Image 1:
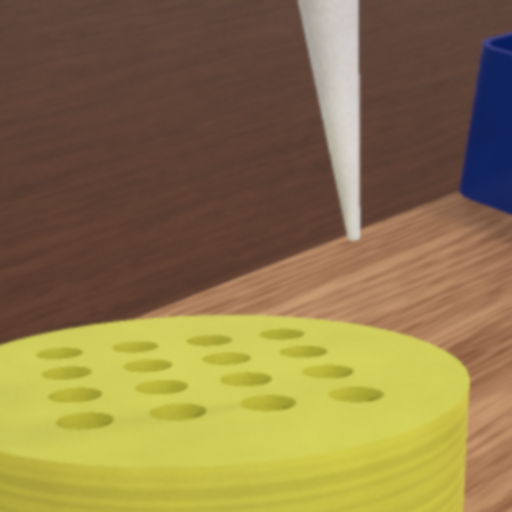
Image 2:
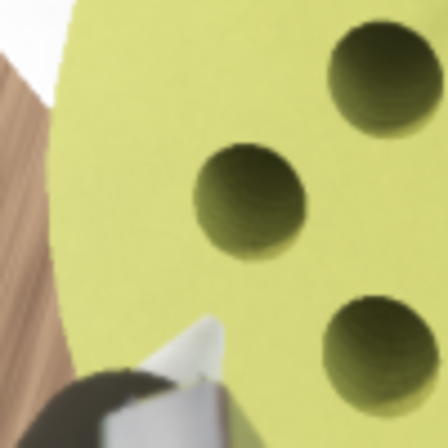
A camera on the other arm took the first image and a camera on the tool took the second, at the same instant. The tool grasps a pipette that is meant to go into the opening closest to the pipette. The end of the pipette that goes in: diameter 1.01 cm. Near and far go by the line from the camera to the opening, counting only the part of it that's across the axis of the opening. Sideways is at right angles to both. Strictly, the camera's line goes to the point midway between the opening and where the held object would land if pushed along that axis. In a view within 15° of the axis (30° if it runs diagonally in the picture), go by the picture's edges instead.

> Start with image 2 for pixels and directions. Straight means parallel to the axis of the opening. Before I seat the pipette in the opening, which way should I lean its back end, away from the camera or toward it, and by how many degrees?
Away from the camera, by 10.2 degrees.

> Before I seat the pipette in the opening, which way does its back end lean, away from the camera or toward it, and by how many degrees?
Toward the camera, by 10.2 degrees.

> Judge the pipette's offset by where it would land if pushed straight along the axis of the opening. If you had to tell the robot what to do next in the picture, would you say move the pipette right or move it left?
I'd say move it left.

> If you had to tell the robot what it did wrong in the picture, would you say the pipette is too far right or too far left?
I'd say it's too far right.

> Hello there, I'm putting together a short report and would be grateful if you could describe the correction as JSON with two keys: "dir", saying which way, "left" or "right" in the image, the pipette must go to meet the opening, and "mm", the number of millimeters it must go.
{"dir": "left", "mm": 0.8}
